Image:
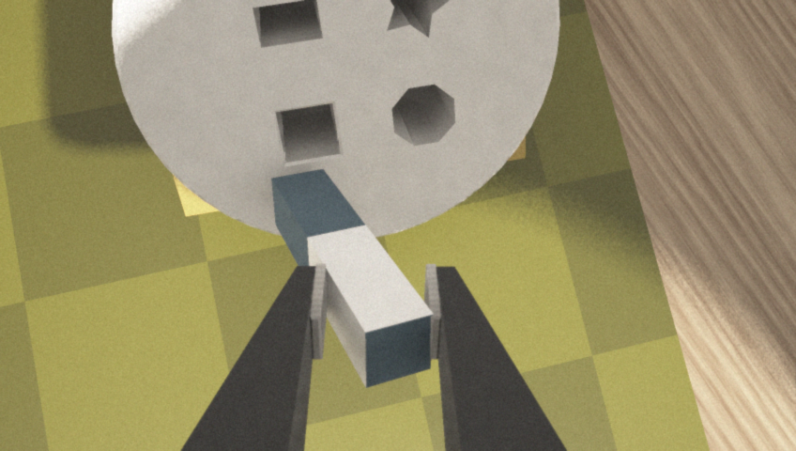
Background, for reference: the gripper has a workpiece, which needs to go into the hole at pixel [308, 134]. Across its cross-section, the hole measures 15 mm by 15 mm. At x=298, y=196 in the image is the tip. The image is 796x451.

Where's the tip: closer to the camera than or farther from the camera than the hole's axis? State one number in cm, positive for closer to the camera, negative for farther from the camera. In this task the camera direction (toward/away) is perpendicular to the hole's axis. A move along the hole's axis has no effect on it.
-1.62

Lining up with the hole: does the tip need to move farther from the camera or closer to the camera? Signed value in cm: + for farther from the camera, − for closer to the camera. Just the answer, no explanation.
-1.62

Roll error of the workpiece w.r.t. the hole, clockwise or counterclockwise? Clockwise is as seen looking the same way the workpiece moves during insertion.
clockwise

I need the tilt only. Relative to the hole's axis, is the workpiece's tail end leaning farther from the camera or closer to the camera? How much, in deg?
closer, 1°

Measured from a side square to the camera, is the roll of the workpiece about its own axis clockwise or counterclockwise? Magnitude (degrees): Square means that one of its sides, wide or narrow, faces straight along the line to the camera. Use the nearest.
clockwise, 25°
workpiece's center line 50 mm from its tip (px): x=365, y=299
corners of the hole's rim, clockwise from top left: x=275, y=113, x=332, y=104, x=340, y=154, x=286, y=164
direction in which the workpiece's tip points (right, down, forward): [-0.40, -0.48, 0.78]
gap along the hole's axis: 0.40 cm
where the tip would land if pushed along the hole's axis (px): x=298, y=189
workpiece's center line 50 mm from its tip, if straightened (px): x=311, y=313
